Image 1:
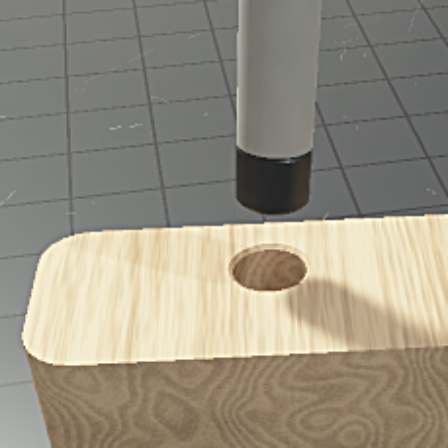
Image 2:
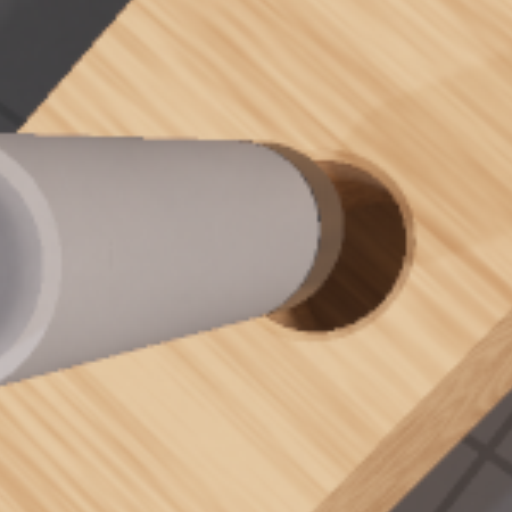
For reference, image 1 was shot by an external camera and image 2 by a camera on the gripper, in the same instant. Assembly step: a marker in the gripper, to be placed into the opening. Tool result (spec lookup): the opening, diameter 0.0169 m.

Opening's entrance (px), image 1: (269, 266)
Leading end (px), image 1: (272, 200)
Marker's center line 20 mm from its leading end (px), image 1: (275, 109)
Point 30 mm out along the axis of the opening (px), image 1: (262, 146)
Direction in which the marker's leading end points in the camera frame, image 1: [-0.06, 0.79, 0.61]
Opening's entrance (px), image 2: (316, 245)
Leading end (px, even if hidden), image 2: (258, 228)
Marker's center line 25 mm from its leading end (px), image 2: (194, 236)
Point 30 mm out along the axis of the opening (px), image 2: (246, 209)
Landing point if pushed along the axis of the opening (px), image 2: (298, 248)
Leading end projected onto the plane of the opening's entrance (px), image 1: (275, 269)

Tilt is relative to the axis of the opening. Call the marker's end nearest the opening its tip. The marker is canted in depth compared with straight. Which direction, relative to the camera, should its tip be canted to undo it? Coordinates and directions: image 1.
Away from the camera

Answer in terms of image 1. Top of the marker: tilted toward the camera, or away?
Away

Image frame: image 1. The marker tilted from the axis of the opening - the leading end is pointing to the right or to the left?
Left

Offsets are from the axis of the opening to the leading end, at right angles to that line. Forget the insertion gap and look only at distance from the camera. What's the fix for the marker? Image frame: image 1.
Move it away from the camera.

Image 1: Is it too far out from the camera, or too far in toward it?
Too far in toward the camera, 1.1 mm.
